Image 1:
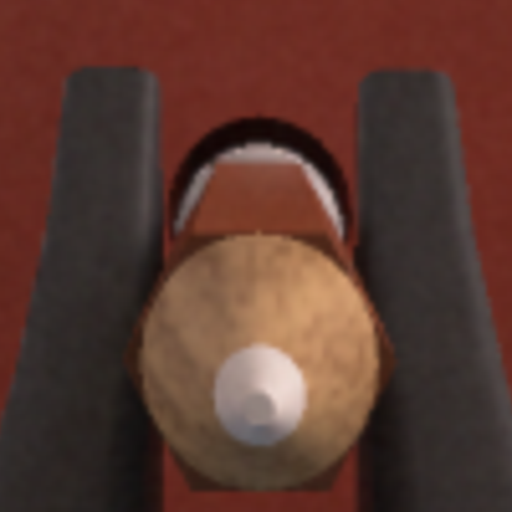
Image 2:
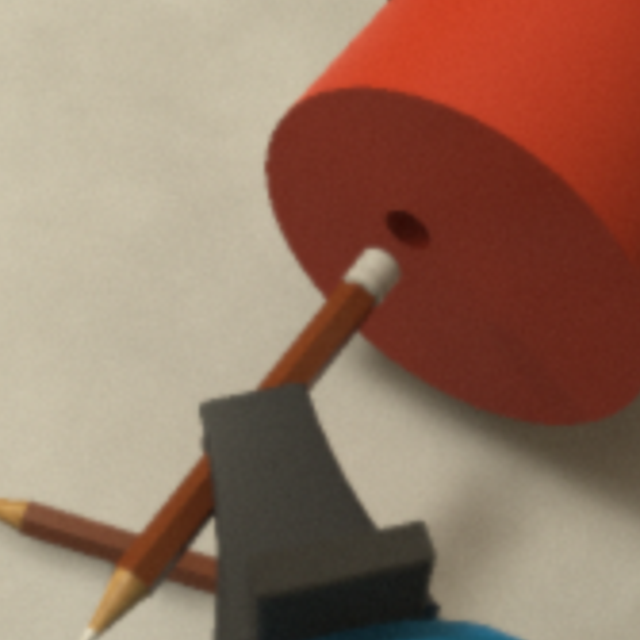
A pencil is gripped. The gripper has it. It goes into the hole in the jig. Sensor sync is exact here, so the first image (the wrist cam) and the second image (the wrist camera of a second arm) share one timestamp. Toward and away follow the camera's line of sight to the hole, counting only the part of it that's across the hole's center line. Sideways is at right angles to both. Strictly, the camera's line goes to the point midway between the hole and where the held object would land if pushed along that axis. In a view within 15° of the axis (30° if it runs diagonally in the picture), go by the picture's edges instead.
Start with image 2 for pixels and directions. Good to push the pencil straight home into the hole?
Yes. It's lined up and straight, so slide it straight in.
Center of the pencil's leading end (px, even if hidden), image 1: [259, 230]
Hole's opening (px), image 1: [259, 214]
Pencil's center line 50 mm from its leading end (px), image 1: [259, 303]
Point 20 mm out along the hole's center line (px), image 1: [259, 234]
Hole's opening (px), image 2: [407, 229]
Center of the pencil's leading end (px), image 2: [385, 261]
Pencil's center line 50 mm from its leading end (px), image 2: [216, 474]
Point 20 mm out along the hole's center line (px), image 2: [345, 308]
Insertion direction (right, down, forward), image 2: [0.53, -0.70, 0.48]
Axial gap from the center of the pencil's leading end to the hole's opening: 8.1 mm
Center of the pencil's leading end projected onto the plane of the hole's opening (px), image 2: [409, 230]
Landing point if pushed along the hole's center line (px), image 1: [259, 222]
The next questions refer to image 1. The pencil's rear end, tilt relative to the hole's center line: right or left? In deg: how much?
0°
